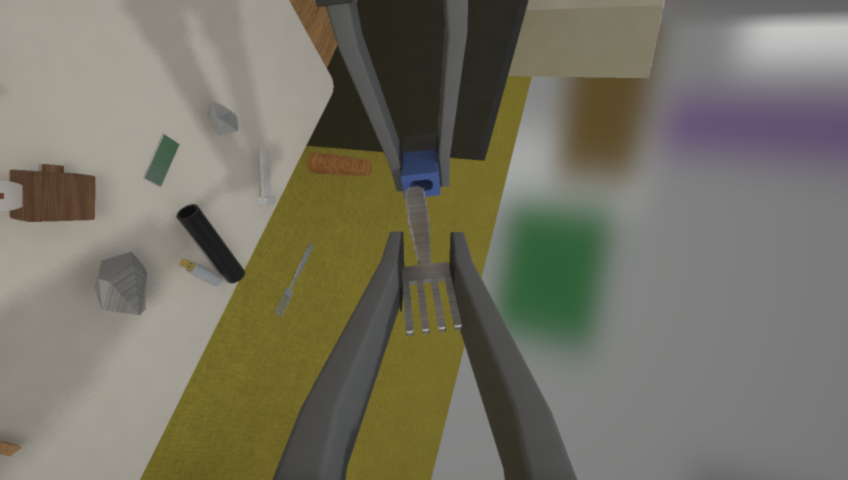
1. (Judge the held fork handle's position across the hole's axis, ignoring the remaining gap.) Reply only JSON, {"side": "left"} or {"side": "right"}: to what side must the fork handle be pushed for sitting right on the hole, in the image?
{"side": "right"}
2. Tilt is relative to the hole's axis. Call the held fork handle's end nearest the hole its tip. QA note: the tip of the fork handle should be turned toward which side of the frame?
Right
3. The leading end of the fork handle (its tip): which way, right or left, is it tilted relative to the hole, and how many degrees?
Left, 4°
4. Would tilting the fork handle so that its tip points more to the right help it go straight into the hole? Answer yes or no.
yes
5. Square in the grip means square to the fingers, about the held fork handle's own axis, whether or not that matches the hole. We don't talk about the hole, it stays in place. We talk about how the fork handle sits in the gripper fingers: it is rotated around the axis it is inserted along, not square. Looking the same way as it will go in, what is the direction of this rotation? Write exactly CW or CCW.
CCW
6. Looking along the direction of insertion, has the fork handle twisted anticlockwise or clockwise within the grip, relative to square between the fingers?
anticlockwise
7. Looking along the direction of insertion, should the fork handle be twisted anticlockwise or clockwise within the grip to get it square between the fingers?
clockwise
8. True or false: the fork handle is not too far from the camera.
True
